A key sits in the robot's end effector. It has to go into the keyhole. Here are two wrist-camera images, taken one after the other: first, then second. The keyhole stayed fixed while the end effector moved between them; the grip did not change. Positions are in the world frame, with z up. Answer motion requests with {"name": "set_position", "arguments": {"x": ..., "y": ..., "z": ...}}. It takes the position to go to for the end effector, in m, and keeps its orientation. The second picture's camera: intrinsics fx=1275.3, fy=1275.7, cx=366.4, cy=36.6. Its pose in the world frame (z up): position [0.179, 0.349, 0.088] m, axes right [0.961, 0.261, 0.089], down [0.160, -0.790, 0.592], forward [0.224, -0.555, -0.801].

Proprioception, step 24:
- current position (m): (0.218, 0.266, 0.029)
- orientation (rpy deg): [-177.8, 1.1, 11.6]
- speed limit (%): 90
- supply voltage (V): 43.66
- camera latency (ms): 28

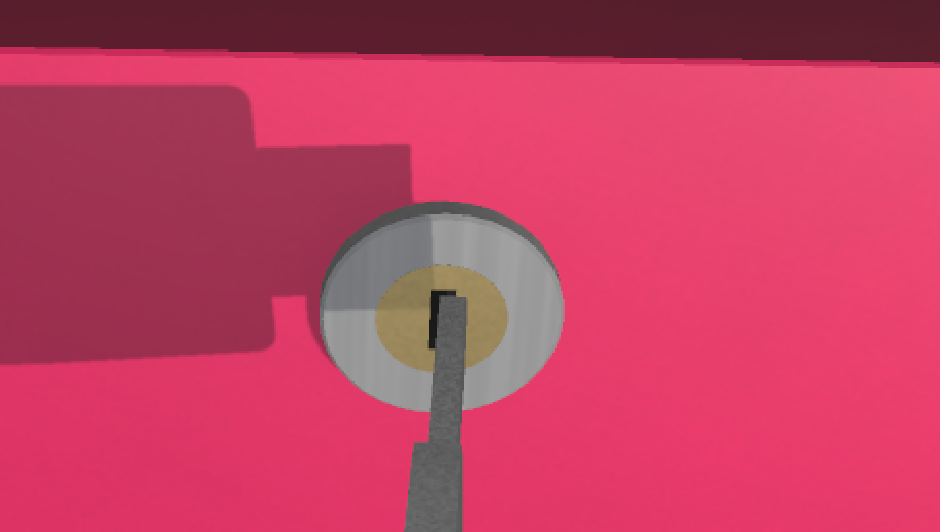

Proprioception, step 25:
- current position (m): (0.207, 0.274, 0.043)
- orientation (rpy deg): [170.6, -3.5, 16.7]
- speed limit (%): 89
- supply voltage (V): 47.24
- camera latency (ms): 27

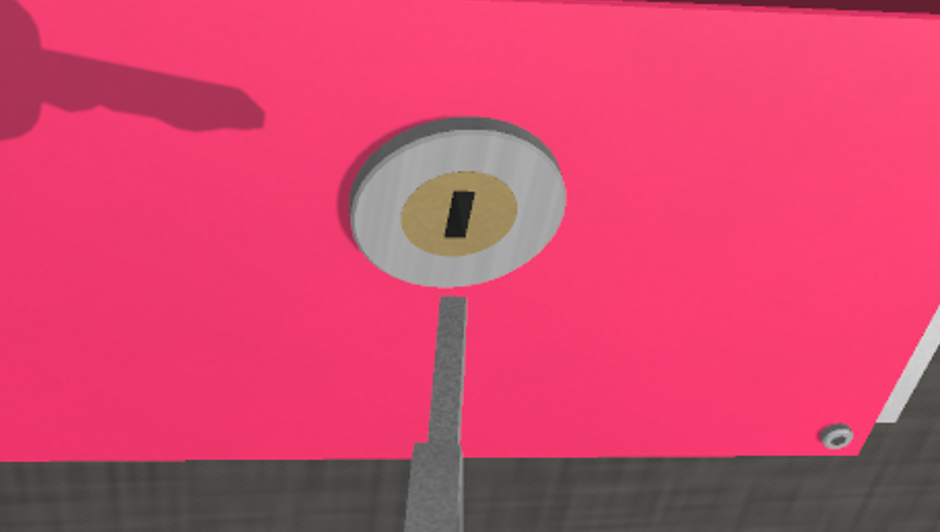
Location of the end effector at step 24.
(0.218, 0.266, 0.029)

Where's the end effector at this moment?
(0.207, 0.274, 0.043)
